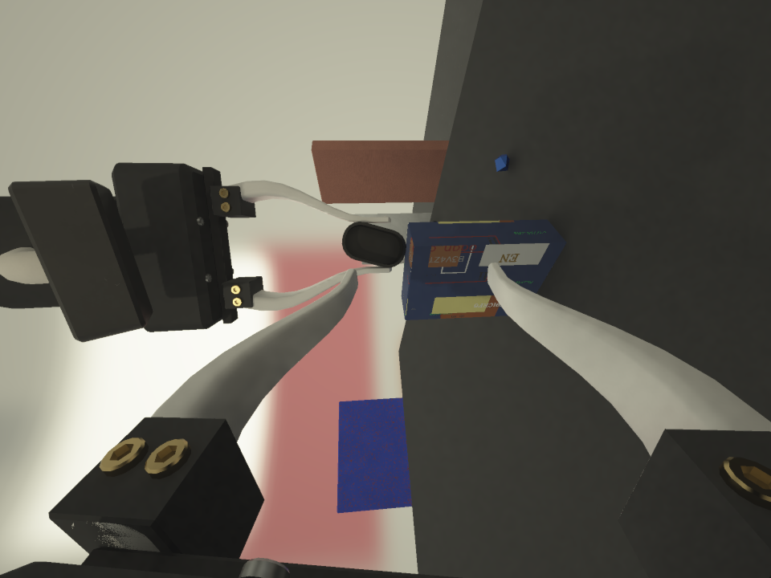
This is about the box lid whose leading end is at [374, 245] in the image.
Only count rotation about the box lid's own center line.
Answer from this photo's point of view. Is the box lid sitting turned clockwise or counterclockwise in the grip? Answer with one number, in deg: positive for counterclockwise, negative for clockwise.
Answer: -16

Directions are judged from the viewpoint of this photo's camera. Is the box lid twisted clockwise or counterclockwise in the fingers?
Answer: clockwise

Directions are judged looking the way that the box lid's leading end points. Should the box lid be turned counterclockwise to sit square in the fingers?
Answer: no
